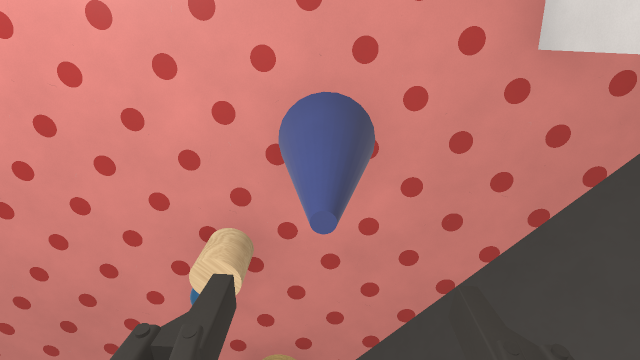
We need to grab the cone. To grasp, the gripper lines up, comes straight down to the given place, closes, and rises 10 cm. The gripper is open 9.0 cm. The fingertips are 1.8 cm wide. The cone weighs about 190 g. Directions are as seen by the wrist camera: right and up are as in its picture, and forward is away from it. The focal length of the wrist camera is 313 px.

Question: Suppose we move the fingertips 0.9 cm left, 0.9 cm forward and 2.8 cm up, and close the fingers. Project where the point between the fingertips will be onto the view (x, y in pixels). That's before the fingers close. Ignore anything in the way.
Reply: (322, 227)

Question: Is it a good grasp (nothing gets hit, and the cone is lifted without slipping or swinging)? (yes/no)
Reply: yes

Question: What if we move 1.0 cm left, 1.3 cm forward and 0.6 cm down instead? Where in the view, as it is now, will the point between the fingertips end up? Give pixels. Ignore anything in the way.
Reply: (318, 298)

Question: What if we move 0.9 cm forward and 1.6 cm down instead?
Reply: (341, 325)

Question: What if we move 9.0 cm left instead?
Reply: (125, 297)
